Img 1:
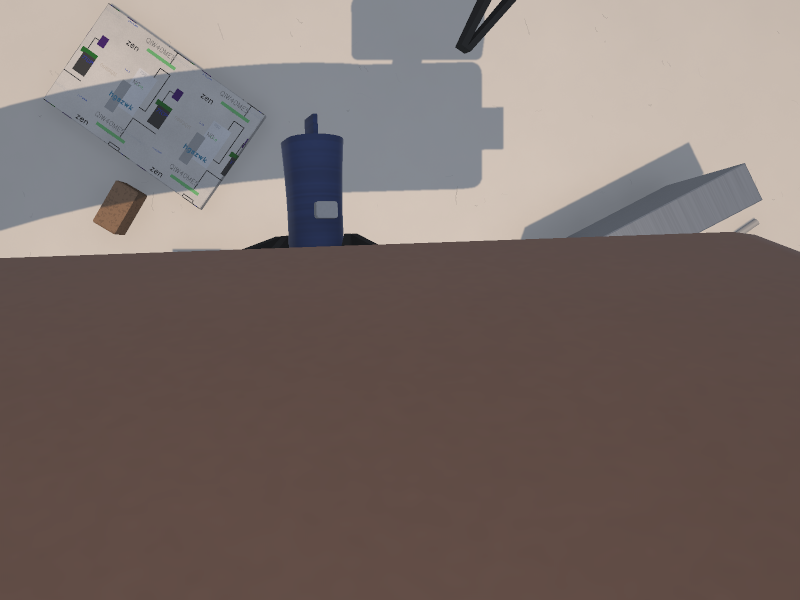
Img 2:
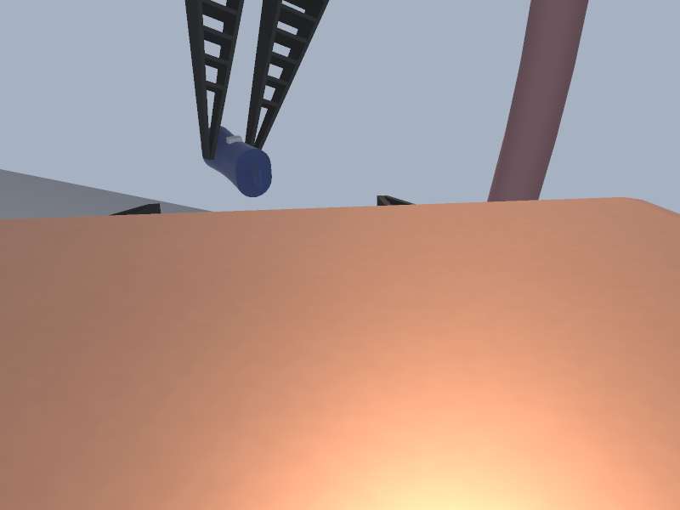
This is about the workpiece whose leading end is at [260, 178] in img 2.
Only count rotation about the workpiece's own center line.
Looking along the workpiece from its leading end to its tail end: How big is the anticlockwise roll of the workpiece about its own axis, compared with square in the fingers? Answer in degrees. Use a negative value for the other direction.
23

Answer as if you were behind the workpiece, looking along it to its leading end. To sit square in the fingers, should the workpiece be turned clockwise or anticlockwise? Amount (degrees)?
anticlockwise, 23°
